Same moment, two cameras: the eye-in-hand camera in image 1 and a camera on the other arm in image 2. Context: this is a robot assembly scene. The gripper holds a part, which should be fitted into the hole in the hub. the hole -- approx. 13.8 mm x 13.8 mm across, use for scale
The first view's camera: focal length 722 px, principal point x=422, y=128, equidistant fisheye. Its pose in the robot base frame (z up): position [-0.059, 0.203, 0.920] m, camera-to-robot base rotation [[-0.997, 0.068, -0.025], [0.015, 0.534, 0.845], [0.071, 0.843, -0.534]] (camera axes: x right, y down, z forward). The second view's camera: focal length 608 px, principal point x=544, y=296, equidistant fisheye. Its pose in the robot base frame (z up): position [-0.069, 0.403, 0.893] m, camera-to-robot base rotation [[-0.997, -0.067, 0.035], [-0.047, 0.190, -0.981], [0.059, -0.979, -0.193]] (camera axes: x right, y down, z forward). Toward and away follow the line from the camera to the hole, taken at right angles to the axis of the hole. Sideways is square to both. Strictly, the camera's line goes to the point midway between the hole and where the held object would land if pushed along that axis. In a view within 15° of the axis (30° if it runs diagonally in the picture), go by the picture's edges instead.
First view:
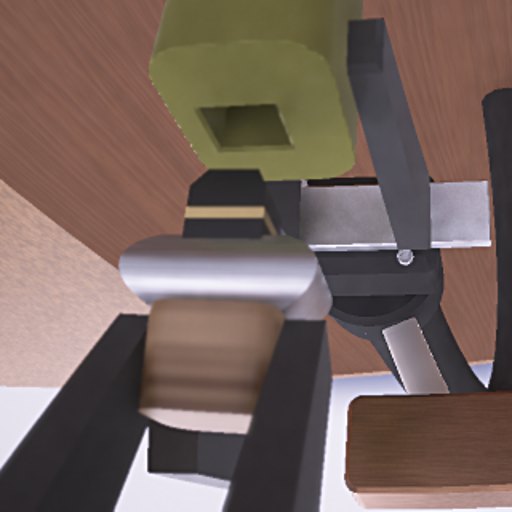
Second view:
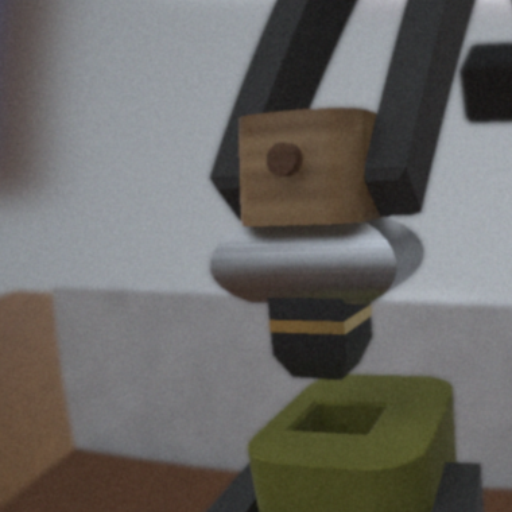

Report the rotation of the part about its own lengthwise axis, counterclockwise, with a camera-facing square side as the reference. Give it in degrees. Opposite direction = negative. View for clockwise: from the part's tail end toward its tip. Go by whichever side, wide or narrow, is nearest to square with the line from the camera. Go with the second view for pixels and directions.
-24
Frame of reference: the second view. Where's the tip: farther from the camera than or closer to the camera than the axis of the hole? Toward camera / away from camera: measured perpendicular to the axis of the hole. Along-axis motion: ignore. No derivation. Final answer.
closer
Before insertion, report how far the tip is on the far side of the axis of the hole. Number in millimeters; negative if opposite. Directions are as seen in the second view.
-1.9
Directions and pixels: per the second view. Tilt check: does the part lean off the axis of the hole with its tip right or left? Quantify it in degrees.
0 degrees
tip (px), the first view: x=239, y=181
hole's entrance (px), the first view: x=245, y=129
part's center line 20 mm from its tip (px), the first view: x=227, y=289
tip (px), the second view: x=326, y=370
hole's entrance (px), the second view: x=339, y=416
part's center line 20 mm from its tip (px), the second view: x=317, y=252
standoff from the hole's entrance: 9.1 mm
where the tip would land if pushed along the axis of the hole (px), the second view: x=332, y=420
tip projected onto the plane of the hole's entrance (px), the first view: x=245, y=136
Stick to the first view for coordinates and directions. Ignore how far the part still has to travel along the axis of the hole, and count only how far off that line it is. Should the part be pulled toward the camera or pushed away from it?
pulled
